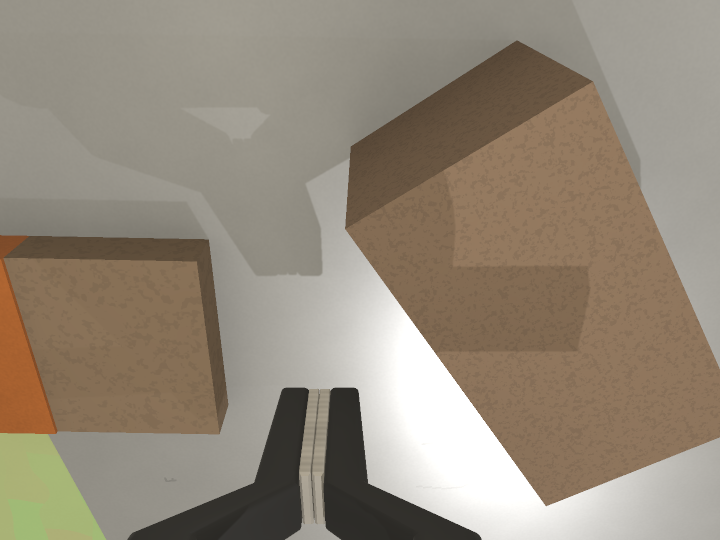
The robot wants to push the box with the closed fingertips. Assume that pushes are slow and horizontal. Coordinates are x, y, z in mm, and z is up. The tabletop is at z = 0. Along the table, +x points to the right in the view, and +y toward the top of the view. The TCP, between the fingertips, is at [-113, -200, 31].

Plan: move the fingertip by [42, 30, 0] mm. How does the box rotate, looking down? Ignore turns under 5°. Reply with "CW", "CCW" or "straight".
straight
